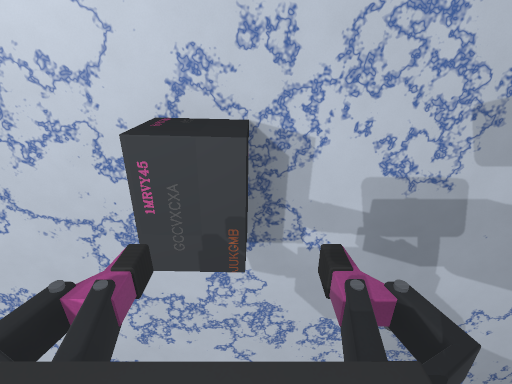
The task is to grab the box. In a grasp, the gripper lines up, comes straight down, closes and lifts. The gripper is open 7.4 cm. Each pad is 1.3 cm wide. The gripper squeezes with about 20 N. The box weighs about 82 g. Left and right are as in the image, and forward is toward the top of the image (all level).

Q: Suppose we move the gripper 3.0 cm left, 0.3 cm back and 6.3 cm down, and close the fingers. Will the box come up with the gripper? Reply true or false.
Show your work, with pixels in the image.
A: Open fingertips: [140, 200] and [252, 200]
Their height above the table: 3.5 cm
Way in: clear.
The fingers overlap it by 2.0 cm from their tips.
Width at the pads: 6.6 cm
Once gripped, the pads press on it head-on.
Weight: about 82 g
Center of mass: [198, 192], 0.3 cm horizontally from the middle of where it's gripped
The pads can hold that.
Answer: true

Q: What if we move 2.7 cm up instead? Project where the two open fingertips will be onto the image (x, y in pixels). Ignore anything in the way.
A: [124, 307] and [335, 307]

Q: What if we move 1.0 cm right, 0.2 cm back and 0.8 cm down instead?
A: [179, 251] and [335, 251]

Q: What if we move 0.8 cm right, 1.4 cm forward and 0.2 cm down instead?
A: [166, 228] and [339, 228]

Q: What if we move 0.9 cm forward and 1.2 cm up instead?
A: [136, 259] and [328, 258]

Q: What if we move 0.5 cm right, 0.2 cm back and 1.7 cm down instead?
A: [173, 239] and [320, 239]

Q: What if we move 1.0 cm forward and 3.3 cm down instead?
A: [170, 204] and [307, 204]

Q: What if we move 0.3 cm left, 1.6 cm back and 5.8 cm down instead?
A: [181, 222] and [292, 222]

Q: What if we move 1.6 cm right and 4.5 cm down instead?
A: [205, 210] and [329, 210]
